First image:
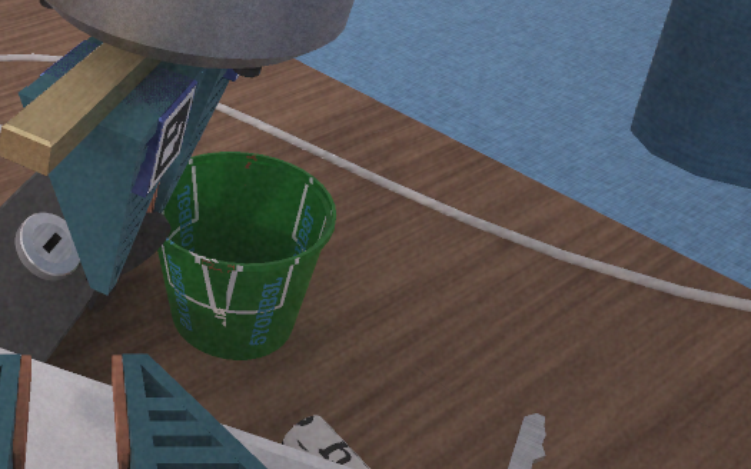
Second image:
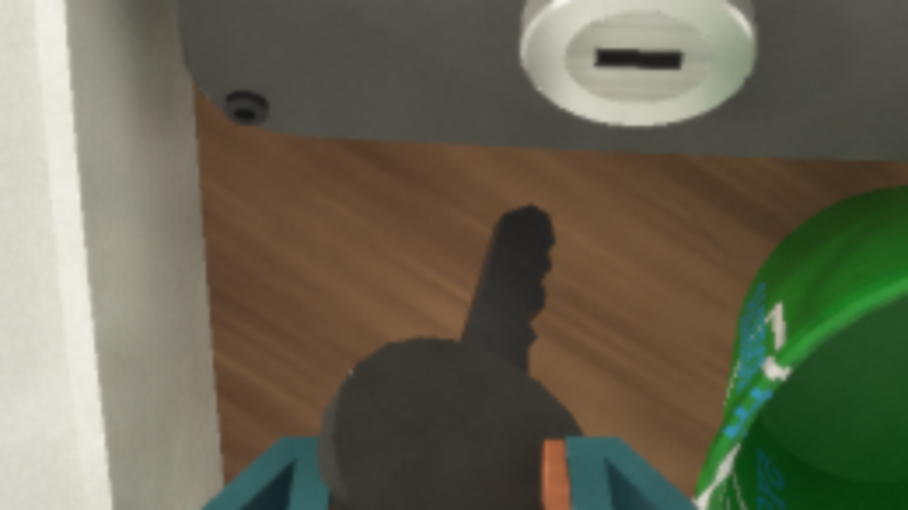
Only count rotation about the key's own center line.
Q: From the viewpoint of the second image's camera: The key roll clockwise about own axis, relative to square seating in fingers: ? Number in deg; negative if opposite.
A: +28.4
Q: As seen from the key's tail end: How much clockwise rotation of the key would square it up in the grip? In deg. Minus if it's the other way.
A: -28.4
